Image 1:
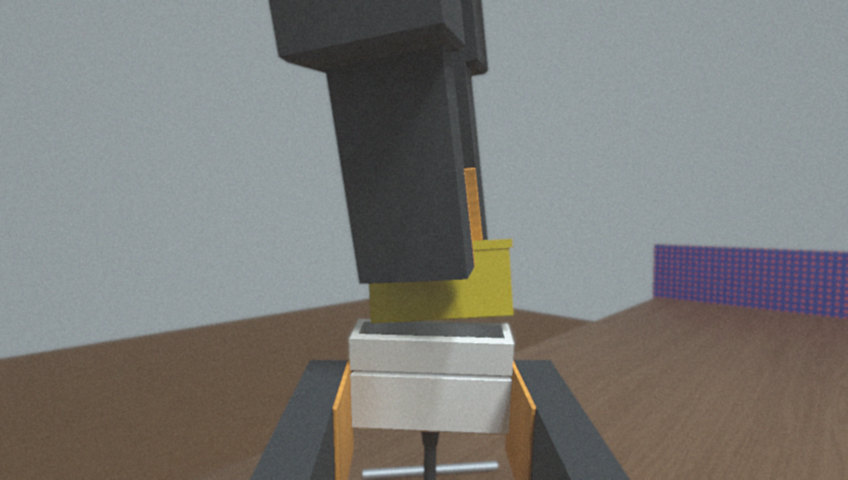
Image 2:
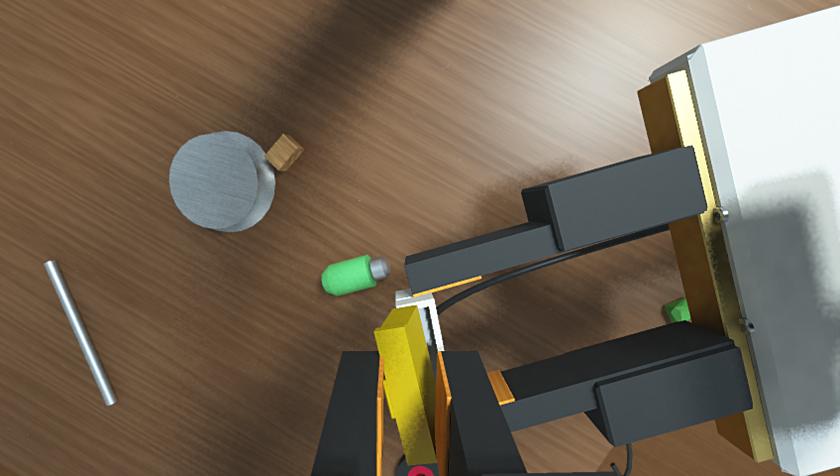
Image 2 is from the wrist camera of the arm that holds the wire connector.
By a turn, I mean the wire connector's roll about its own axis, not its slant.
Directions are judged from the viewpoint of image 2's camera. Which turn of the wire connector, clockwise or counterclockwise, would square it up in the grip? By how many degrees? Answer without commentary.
Clockwise, 14°

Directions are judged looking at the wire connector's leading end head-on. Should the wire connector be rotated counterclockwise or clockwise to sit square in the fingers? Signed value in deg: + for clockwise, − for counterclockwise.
-14

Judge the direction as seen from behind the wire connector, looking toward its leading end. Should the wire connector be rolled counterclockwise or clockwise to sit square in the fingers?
Clockwise

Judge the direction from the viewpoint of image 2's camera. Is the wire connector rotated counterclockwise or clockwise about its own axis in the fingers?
Counterclockwise
